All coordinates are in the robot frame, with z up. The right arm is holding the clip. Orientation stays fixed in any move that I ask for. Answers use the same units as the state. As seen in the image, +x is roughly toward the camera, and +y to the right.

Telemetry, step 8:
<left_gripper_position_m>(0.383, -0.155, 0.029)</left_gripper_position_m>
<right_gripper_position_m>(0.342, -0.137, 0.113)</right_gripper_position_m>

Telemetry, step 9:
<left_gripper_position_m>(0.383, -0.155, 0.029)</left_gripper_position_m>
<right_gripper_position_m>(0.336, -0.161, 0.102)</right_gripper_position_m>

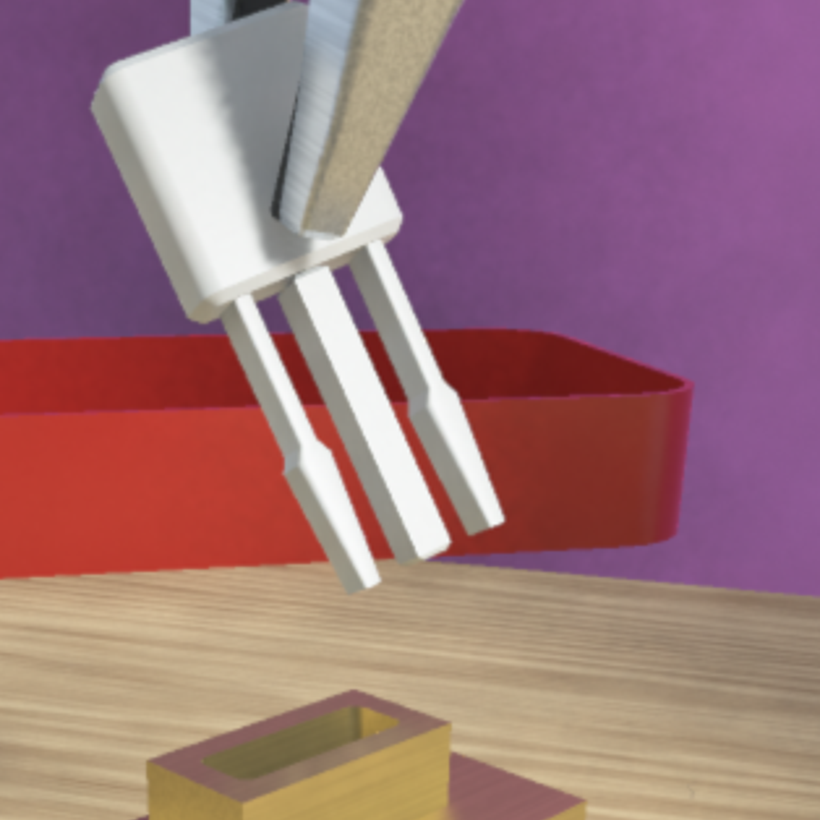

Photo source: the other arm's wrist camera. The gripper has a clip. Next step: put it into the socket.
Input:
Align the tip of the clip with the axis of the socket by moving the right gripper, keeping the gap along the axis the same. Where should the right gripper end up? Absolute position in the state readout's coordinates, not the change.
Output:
(0.359, -0.171, 0.102)
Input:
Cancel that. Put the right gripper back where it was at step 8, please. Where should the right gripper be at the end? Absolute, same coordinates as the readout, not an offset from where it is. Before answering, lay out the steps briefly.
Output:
Now at (0.336, -0.161, 0.102)
Move by (0.006, 0.024, 0.011)
x: 0.336 + 0.006 = 0.342
y: -0.161 + 0.024 = -0.137
z: 0.102 + 0.011 = 0.113
=> (0.342, -0.137, 0.113)
